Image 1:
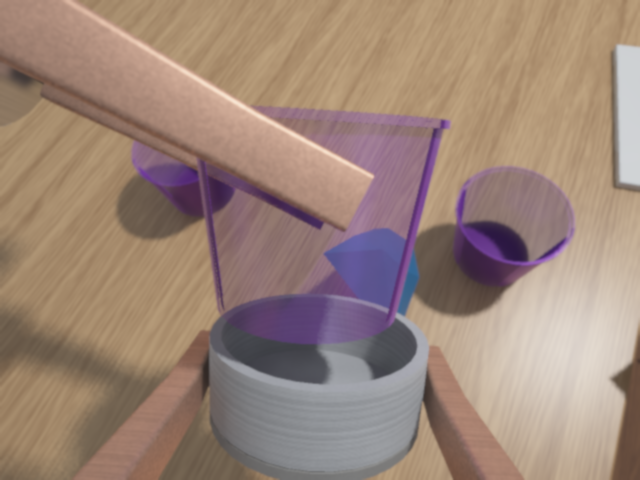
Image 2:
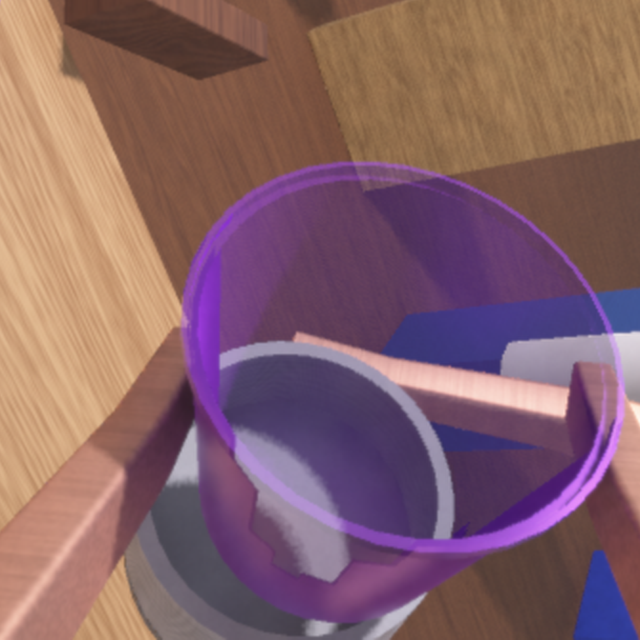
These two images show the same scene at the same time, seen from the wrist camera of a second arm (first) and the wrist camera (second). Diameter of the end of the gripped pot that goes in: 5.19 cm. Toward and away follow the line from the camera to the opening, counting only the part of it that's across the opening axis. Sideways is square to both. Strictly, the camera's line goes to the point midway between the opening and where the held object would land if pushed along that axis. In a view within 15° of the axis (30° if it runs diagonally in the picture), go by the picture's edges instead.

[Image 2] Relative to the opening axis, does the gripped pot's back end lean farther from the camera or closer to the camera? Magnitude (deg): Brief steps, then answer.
If it were straight, the gripped pot would be seen about 28° from end-on
It's seen about 28° from end-on
Its back end leans 28 - 28 = 0°
Final answer: 0 deg
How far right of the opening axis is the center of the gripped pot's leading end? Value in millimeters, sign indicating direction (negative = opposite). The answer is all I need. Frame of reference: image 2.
+6.5
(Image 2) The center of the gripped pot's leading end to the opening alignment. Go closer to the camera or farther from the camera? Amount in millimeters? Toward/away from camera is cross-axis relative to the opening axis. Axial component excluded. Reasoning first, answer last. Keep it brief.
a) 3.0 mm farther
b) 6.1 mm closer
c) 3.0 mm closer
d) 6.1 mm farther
Image 2: leading end at [333, 481], opening at [298, 479]
Image 1: leading end at [307, 303], opening at [319, 332]
Let g be the gap along the axis, d the offset away from image 2's camera, and s the offset to the right in image 2
s ≈ 6.5 mm
In image 2 it looks 2.4 mm out along the axis: 0.46 g + 0.89 d - 0.03 s = 2.4
In image 1 it looks 8.0 mm out along the axis: 0.91 g - 0.09 d - 0.42 s = 8.0
Solving: g = 11.5 mm, d = -3.0 mm
Final answer: a
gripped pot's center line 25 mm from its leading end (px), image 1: [311, 220]
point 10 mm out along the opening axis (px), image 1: [321, 302]
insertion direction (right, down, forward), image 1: [-0.06, 0.97, 0.24]
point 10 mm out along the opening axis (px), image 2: [308, 457]
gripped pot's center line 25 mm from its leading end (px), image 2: [365, 418]
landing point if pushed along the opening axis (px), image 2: [321, 506]
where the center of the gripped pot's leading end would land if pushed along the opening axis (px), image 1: [305, 339]
